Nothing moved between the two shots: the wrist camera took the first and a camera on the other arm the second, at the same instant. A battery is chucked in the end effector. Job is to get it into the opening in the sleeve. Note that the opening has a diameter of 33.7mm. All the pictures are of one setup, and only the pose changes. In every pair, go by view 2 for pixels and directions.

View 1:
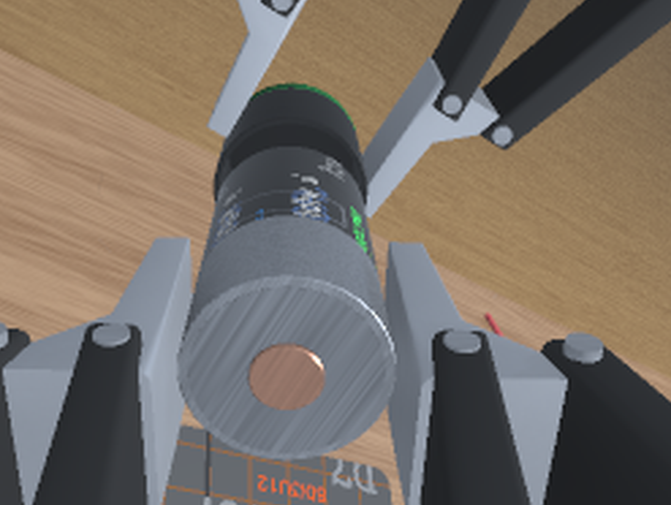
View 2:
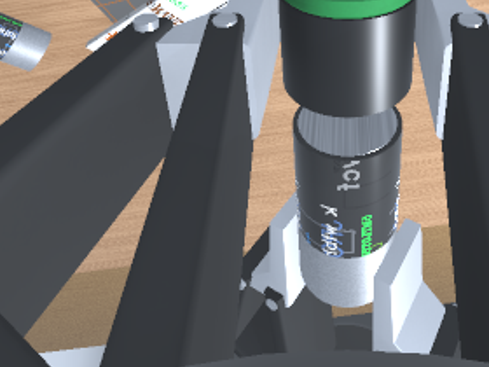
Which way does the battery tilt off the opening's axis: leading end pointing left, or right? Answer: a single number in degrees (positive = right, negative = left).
0

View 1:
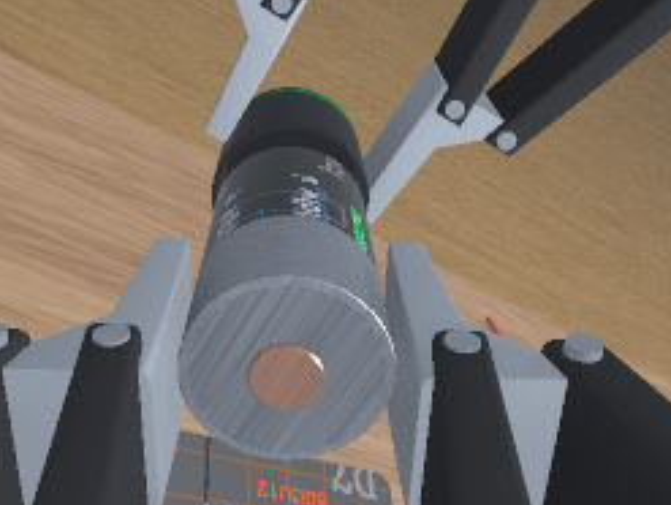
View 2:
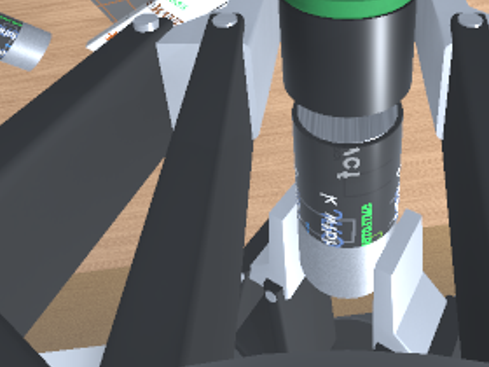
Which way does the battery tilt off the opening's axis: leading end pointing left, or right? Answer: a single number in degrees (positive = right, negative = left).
0

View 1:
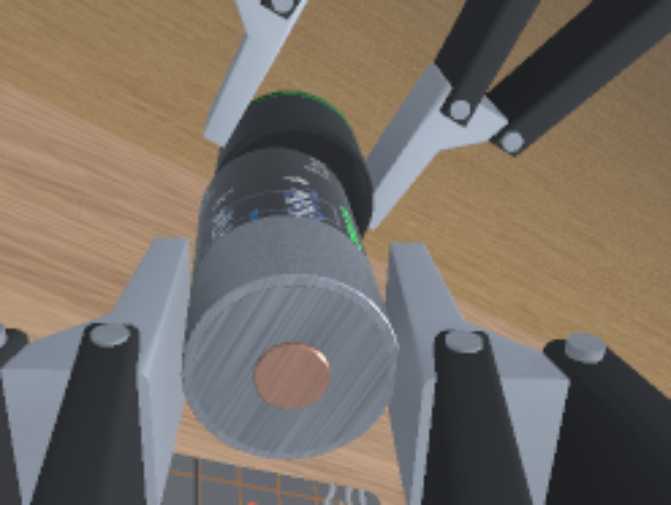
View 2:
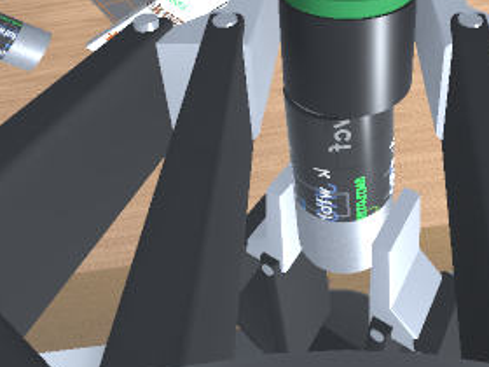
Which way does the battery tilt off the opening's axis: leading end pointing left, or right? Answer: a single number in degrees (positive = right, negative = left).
-2

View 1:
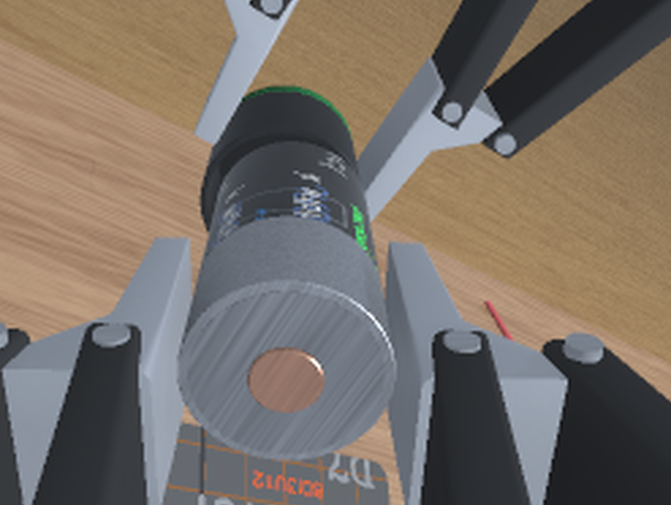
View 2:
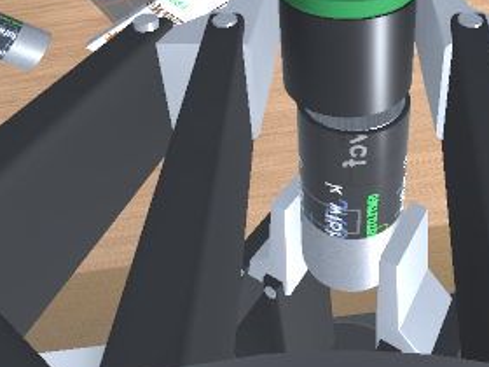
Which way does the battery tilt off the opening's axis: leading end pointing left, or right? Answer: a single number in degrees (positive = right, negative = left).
1
